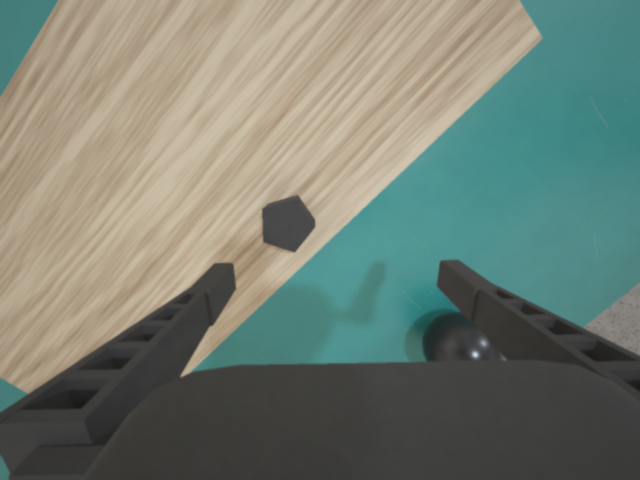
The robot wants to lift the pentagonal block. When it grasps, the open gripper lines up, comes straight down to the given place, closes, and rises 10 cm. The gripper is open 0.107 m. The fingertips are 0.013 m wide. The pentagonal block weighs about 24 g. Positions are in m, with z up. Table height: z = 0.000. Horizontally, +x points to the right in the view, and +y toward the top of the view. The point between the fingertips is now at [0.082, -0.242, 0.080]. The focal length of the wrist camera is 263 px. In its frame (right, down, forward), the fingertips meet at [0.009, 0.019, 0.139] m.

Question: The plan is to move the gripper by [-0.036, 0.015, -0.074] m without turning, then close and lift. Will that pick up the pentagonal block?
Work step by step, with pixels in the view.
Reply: Open fingertips: [215, 218] and [352, 217]
Their height above the table: 0.006 m
Way in: clear.
The fingers overlap it by 0.020 m from their tips.
Width at the pads: 0.037 m
Once gripped, the pads press on it head-on.
Weight: about 24 g
Center of mass: [288, 222], 0.003 m horizontally from the middle of where it's gripped
The pads can hold that.
Answer: Yes.

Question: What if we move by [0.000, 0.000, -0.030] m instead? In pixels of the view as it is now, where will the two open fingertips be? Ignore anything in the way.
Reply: [249, 256] and [416, 254]

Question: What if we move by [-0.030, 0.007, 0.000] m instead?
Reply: [176, 264] and [382, 261]
